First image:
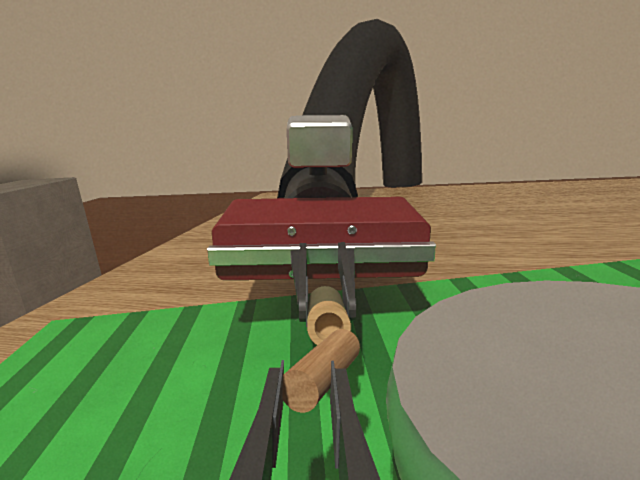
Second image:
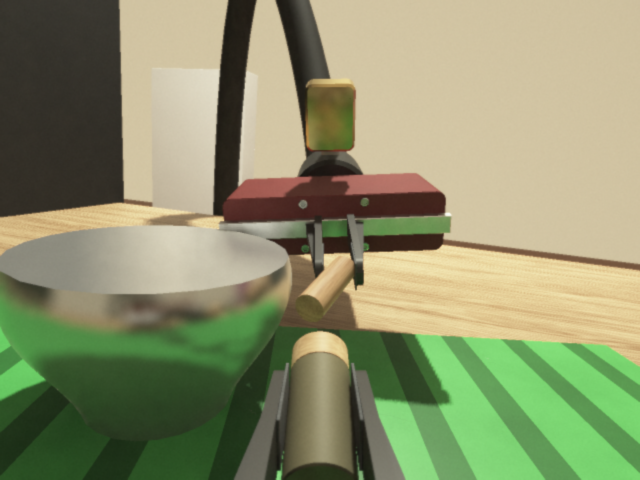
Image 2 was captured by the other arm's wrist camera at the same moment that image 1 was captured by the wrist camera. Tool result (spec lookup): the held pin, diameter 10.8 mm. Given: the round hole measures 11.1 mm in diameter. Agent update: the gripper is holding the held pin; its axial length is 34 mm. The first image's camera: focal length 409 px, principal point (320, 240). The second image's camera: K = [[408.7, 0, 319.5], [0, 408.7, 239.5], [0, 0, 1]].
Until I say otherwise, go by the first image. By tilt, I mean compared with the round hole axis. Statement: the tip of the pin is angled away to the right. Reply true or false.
true
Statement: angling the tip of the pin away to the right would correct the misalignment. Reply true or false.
false
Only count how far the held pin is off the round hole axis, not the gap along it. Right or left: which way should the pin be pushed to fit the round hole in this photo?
It should be pushed to the left.
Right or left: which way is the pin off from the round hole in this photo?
It's off to the right.
